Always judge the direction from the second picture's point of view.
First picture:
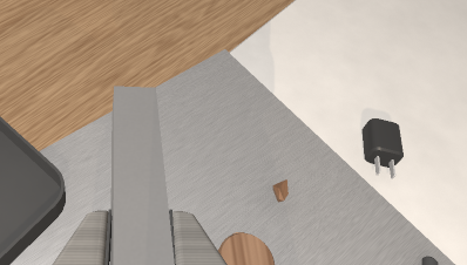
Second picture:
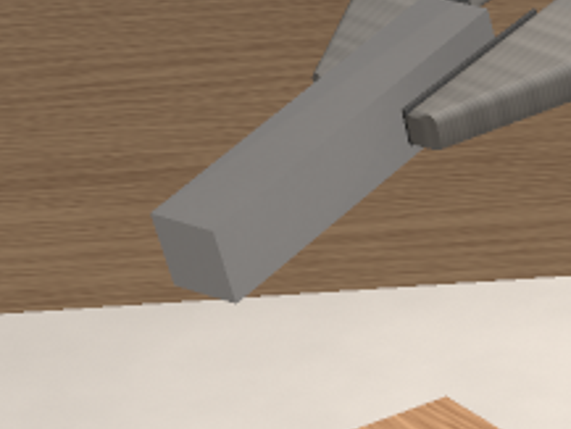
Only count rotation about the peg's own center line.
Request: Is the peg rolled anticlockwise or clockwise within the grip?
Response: Anticlockwise

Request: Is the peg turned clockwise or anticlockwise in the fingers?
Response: Anticlockwise
